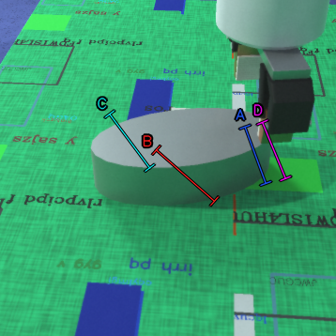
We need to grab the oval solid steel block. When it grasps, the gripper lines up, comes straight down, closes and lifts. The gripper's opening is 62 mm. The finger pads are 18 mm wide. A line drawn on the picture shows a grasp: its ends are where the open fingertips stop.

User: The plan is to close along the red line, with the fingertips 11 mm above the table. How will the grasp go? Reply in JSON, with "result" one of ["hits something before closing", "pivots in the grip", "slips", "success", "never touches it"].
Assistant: {"result": "hits something before closing"}
